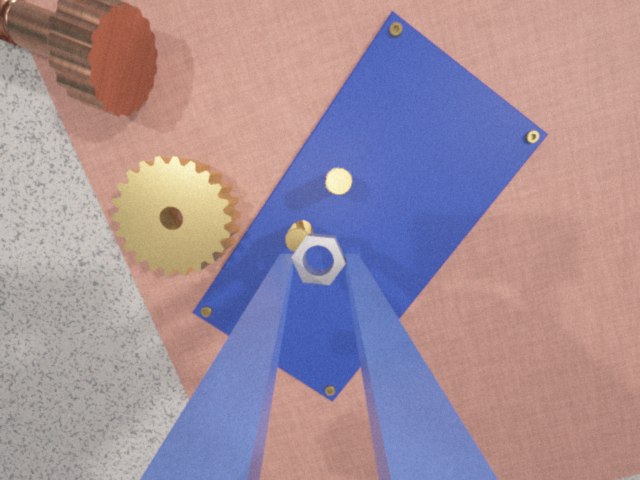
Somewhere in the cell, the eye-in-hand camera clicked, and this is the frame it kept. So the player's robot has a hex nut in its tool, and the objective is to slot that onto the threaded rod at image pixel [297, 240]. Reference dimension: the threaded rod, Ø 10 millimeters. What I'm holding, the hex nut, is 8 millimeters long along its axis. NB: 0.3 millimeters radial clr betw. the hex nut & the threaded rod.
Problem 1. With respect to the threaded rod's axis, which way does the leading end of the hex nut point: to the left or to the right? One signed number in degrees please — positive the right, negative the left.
+4

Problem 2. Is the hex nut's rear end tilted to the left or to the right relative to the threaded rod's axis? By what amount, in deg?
Left, 4 degrees

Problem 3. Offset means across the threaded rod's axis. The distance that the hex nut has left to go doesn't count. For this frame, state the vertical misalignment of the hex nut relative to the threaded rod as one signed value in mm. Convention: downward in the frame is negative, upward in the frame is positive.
-4.5 mm

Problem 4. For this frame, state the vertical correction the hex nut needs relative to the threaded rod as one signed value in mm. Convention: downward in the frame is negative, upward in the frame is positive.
+4.5 mm
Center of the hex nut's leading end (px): (320, 256)
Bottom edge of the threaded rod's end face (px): (297, 252)
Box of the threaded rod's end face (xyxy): [285, 228, 310, 252]
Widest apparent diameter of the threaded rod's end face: 25 px
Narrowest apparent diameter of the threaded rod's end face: 24 px
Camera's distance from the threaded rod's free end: 12.1 cm
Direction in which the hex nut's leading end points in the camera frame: [0.08, -0.14, 0.99]
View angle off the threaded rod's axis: 12 degrees
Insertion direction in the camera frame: [0.02, -0.19, 0.98]
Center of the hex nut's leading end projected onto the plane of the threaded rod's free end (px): (320, 252)
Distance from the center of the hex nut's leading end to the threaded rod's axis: 9.8 mm
